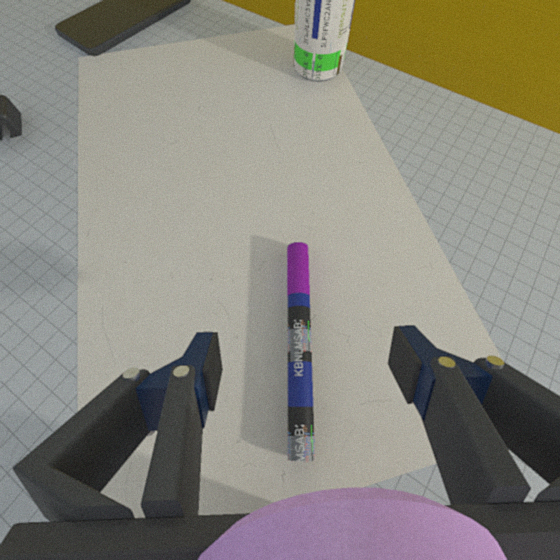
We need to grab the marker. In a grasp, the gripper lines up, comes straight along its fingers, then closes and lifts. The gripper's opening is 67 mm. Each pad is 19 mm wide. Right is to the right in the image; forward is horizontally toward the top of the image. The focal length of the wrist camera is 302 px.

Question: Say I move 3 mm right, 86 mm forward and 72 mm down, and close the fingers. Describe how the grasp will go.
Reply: It's held firmly, and lifts cleanly.

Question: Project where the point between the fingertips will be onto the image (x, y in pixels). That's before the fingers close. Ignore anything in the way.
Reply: (298, 248)

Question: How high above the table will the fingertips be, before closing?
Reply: 16 mm

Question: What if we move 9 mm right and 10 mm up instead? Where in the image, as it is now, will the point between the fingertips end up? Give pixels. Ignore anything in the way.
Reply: (331, 342)

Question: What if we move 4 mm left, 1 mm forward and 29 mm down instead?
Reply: (291, 357)
